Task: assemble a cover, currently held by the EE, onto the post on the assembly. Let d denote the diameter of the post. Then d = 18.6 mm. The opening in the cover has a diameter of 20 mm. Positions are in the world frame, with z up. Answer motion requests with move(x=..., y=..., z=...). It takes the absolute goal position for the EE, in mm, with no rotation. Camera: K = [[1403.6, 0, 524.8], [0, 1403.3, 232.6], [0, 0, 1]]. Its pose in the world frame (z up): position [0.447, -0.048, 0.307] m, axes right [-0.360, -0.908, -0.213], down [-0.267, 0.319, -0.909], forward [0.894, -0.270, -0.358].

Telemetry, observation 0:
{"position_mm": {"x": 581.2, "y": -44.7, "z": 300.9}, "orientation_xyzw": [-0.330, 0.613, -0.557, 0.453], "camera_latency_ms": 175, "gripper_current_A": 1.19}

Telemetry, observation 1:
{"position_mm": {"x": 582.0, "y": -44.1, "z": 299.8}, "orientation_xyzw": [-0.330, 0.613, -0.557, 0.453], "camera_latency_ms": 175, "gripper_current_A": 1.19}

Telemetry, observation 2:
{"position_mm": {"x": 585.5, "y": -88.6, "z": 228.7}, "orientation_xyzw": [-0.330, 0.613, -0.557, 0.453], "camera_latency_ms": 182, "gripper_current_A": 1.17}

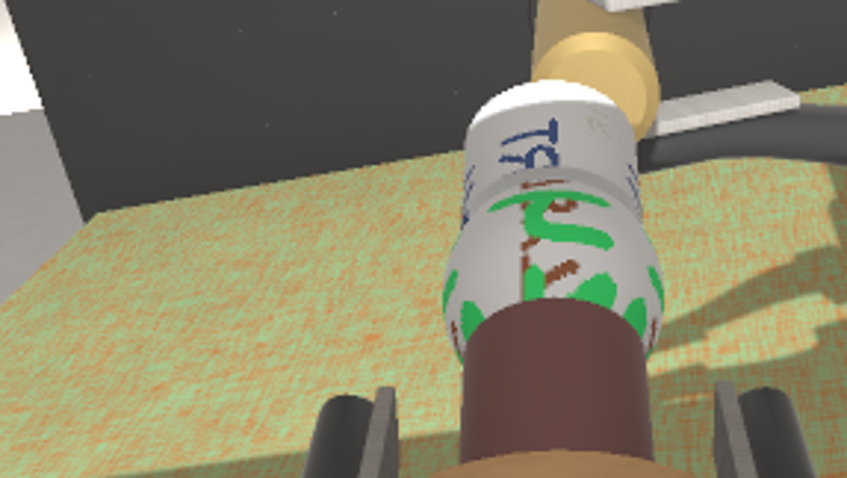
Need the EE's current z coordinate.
228.7 mm
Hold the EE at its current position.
move(x=585.5, y=-88.6, z=228.7)
